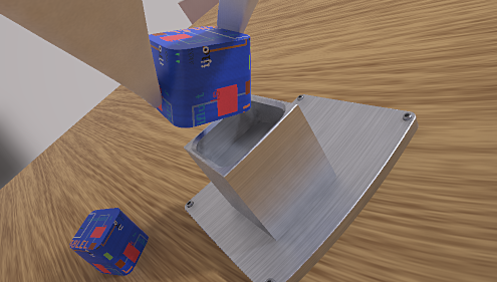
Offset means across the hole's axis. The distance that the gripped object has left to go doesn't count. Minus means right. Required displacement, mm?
-8 mm
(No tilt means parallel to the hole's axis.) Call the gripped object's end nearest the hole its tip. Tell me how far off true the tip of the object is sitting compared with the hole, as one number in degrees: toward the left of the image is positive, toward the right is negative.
29.9°
